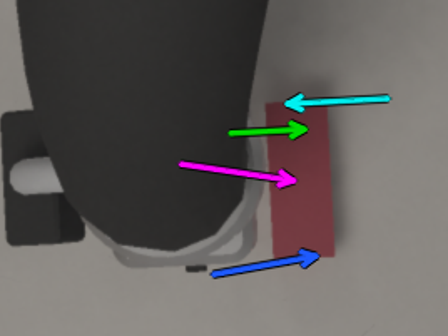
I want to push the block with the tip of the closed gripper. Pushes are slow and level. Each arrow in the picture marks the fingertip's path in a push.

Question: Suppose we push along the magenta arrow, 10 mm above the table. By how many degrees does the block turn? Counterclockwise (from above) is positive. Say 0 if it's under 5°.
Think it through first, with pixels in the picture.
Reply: The push goes from (181, 164) to (293, 180).
In the picture, it goes mostly right.
The center of mass is at (300, 179).
The push's line passes through the center of mass.
Pushing right, through the center of mass, slides it with almost no turn.
Answer: 0
